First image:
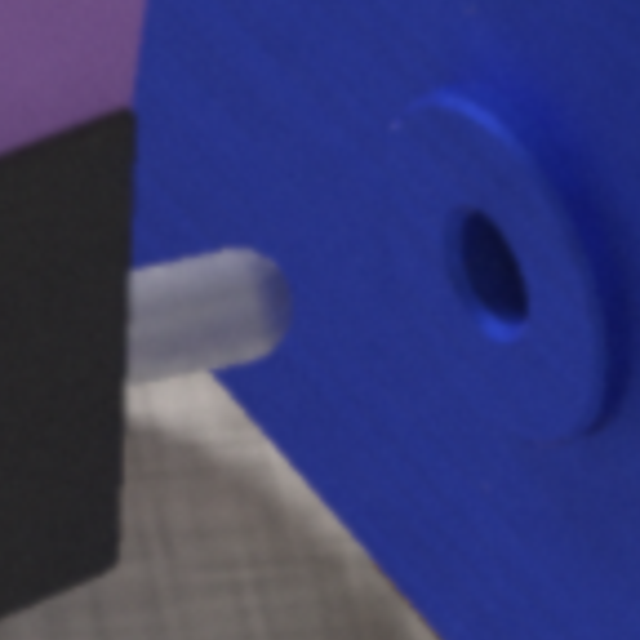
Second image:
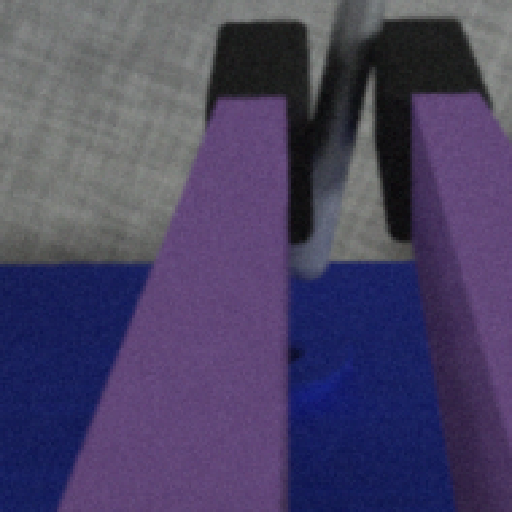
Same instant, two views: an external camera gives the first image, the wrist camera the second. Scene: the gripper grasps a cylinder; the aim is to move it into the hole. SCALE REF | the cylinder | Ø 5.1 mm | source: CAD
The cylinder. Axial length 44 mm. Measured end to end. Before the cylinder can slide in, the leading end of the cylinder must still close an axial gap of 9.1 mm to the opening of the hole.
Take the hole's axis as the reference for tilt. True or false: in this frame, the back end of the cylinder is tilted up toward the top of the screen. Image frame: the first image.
True
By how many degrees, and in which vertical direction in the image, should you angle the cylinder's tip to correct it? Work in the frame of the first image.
9.2° up
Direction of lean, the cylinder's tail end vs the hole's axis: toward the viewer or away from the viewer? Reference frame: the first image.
away
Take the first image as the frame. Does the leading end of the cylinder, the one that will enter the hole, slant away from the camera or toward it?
toward
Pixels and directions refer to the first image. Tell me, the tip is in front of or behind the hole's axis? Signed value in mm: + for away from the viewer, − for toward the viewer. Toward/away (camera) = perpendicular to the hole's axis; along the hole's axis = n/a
+1.7
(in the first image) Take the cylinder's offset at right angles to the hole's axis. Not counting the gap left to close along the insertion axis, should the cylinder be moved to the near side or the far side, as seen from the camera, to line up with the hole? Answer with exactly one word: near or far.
near
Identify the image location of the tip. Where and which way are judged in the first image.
(288, 294)
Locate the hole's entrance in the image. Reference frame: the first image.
(485, 273)
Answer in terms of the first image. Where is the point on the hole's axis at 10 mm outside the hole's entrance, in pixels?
(308, 347)
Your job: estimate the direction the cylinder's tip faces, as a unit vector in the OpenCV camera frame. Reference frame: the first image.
[0.94, -0.19, 0.27]
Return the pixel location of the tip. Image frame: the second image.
(301, 278)
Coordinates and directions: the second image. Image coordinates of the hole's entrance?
(275, 350)
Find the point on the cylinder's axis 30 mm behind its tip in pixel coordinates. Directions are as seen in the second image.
(358, 21)
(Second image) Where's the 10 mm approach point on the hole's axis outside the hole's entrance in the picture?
(273, 269)
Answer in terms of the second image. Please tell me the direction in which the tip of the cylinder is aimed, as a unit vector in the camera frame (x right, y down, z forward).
[-0.21, 0.94, 0.27]
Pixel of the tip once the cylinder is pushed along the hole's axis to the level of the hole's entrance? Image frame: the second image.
(302, 352)
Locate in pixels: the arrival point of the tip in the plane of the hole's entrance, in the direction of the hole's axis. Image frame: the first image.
(447, 228)
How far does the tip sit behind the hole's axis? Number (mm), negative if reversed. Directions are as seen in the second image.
-0.5
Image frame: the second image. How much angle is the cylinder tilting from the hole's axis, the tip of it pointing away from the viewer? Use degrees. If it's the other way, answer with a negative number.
-0.3
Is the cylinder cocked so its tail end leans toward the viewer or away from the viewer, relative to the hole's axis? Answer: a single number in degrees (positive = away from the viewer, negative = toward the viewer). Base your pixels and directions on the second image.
+0.3
